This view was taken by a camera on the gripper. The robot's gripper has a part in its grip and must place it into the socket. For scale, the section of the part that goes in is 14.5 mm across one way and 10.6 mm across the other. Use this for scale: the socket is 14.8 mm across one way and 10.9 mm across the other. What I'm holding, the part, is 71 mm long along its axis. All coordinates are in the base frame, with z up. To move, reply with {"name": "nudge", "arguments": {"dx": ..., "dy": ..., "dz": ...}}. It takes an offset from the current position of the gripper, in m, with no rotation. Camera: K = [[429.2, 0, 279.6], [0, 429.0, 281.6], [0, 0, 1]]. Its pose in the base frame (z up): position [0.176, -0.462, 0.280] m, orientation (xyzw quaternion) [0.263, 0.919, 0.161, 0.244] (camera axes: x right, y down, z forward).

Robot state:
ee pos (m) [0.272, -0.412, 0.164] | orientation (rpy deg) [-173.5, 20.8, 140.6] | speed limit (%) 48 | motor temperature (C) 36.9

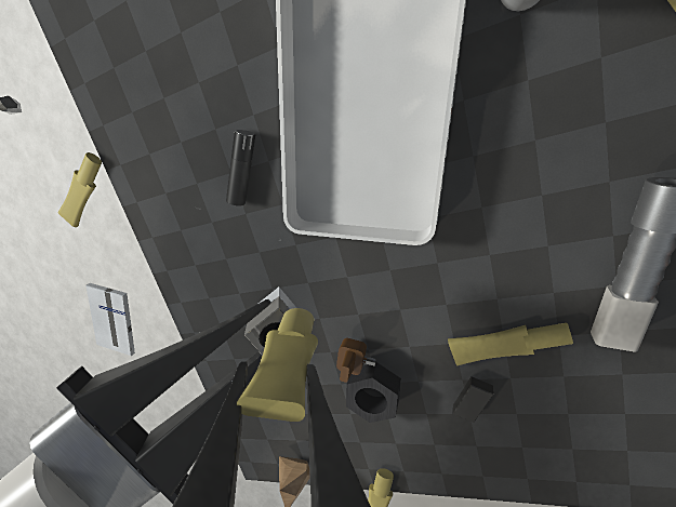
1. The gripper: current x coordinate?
0.272
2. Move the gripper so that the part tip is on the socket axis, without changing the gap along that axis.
{"name": "nudge", "arguments": {"dx": 0.014, "dy": 0.002, "dz": 0.007}}
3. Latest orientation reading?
[-173.5, 20.8, 140.6]
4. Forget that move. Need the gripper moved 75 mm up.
{"name": "nudge", "arguments": {"dx": 0.000, "dy": 0.000, "dz": 0.075}}
